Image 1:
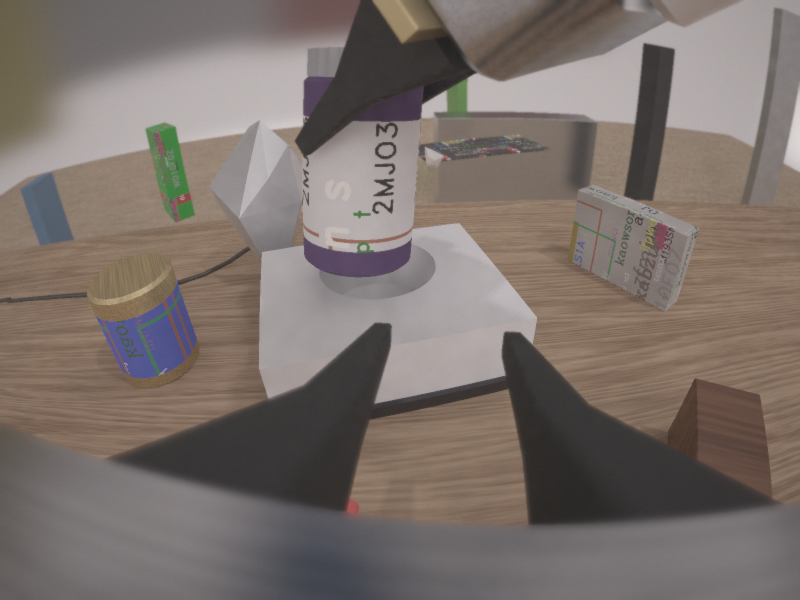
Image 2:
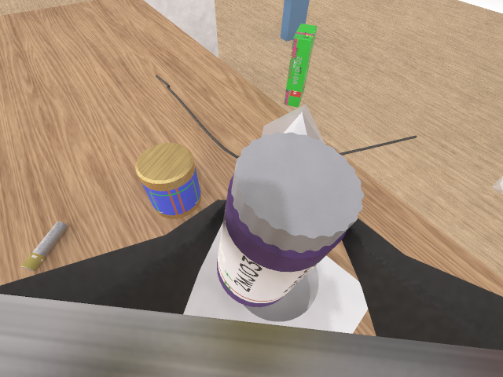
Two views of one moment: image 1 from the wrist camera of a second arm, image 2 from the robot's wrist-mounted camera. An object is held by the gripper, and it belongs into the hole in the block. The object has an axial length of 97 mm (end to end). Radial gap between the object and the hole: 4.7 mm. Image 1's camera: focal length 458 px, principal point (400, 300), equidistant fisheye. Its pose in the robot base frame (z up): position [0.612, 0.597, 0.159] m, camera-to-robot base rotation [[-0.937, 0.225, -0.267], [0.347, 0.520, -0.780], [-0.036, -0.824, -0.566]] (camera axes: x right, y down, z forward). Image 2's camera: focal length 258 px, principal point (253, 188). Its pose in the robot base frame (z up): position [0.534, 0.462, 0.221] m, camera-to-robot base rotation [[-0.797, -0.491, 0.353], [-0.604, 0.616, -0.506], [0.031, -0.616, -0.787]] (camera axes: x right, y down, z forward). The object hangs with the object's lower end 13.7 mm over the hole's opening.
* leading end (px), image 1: (357, 255)
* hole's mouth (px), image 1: (377, 266)
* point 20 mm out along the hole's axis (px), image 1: (374, 232)
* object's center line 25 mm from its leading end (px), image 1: (358, 206)
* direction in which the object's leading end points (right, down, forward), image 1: [-0.06, 0.87, 0.48]
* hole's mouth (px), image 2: (275, 274)
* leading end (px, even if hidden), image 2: (255, 266)
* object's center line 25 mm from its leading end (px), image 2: (262, 252)
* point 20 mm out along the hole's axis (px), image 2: (278, 263)
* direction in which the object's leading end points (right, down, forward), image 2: [-0.17, 0.58, 0.80]
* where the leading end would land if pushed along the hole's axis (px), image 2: (254, 273)
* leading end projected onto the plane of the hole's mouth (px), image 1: (359, 279)
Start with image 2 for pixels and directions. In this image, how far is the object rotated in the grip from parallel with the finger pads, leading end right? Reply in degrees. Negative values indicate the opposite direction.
-11
